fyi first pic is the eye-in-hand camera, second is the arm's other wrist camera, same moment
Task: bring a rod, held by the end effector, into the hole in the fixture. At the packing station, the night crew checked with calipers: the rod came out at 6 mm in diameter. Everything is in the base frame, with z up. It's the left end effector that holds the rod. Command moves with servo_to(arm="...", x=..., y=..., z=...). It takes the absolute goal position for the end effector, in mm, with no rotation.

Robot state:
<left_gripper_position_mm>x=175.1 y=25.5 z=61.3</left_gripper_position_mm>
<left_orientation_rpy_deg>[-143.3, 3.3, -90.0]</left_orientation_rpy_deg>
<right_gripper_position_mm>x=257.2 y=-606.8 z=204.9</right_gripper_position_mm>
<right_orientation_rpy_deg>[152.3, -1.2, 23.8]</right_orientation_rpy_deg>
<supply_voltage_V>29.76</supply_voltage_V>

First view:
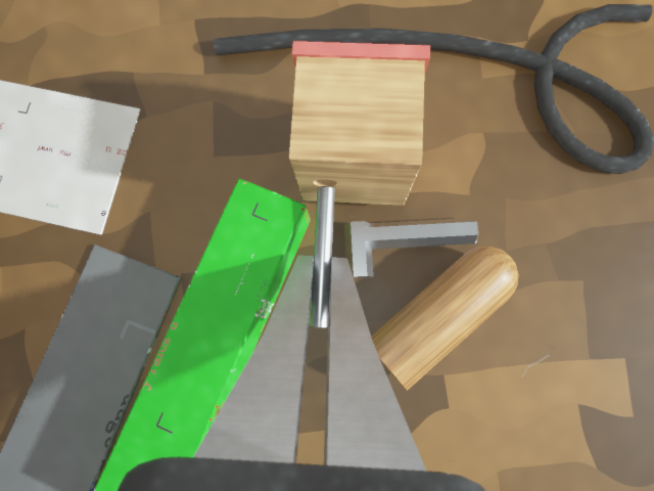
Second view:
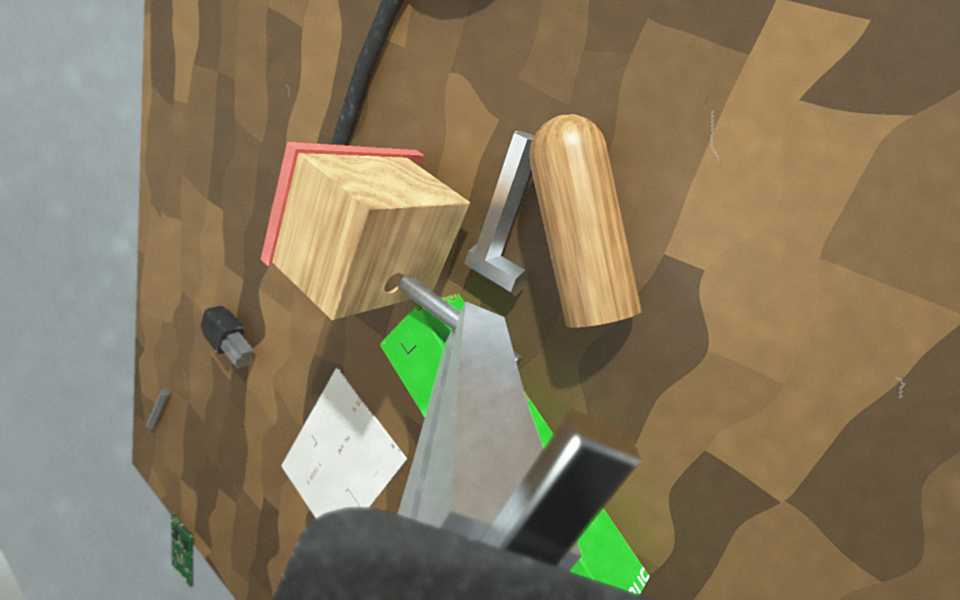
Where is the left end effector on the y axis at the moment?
25.5 mm

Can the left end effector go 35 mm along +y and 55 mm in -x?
servo_to(arm="left", x=120.1, y=60.5, z=61.3)

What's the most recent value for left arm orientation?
[-143.3, 3.3, -90.0]
